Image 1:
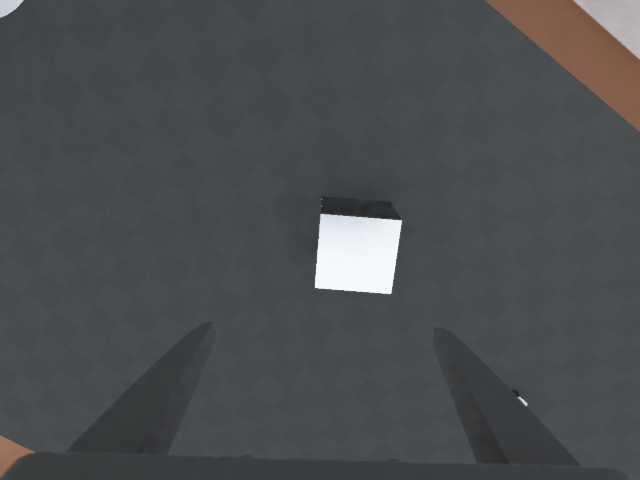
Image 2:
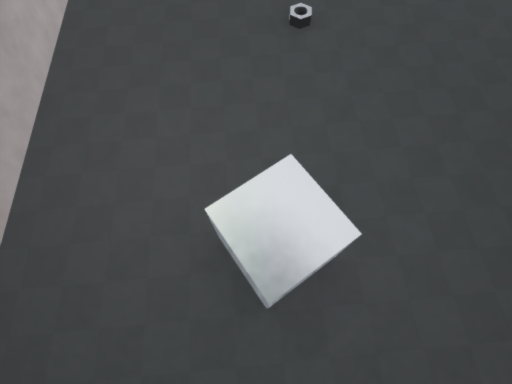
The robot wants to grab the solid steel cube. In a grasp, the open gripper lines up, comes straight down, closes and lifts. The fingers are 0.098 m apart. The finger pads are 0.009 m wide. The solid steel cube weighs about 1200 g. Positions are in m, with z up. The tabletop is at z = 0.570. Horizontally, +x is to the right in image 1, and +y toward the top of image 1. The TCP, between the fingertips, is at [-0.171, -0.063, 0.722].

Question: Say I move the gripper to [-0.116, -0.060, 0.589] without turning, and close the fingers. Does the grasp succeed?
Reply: No.

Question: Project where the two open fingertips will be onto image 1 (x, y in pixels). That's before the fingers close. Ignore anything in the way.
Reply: [333, 233] and [464, 235]

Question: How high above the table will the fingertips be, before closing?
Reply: 0.019 m
